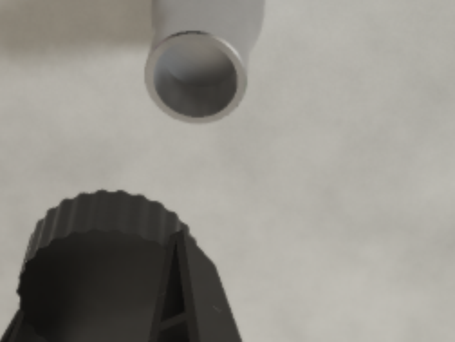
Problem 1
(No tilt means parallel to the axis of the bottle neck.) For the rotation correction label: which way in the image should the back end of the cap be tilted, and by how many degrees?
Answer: Left, 4°

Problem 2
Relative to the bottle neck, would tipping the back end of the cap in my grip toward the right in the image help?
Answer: No

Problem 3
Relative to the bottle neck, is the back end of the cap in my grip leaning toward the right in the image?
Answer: Yes

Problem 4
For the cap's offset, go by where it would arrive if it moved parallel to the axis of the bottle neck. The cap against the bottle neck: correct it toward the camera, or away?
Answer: toward the camera

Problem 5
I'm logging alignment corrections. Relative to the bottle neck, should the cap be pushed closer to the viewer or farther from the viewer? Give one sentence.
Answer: It should be pushed closer to the viewer.

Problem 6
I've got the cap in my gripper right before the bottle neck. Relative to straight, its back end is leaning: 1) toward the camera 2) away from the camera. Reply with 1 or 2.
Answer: 1

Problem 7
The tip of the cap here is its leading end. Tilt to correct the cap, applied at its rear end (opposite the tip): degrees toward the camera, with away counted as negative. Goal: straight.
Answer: -3°

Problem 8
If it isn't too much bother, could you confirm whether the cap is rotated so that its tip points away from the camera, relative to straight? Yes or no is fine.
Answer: Yes

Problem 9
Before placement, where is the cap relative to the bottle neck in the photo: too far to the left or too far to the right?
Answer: It's too far to the left.
